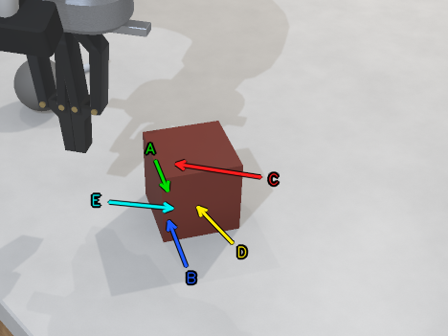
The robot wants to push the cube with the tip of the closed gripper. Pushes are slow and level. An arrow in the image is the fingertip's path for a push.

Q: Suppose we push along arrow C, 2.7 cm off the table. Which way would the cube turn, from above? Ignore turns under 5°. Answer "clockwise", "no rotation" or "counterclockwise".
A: counterclockwise
